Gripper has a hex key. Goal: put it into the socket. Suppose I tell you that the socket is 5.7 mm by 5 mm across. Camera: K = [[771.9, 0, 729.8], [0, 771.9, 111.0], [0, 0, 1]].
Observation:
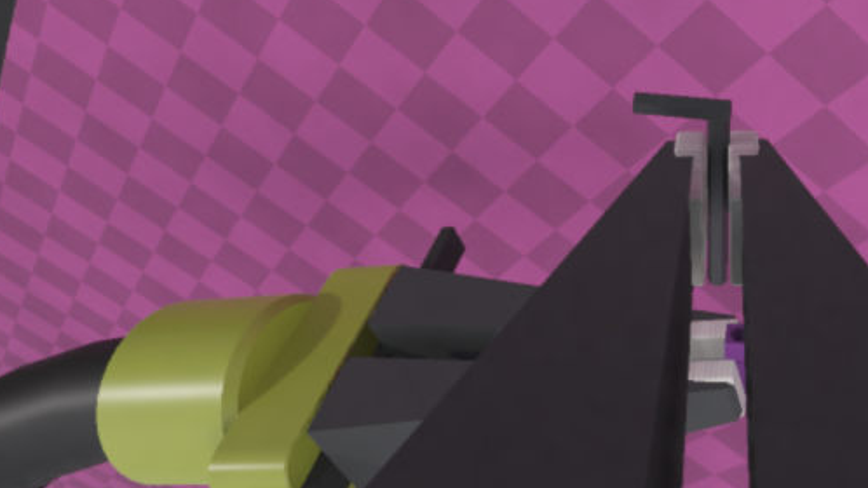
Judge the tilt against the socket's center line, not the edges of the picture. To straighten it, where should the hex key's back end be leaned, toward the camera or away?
It should be leaned toward the camera.
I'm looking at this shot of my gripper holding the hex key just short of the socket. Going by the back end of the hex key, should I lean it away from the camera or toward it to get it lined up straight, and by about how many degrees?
Toward the camera, 2°
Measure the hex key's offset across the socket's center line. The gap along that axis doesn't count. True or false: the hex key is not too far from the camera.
True
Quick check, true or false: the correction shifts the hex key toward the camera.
False
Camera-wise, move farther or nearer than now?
Farther
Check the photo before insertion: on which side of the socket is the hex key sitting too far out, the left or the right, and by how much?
The left, 5.8 mm
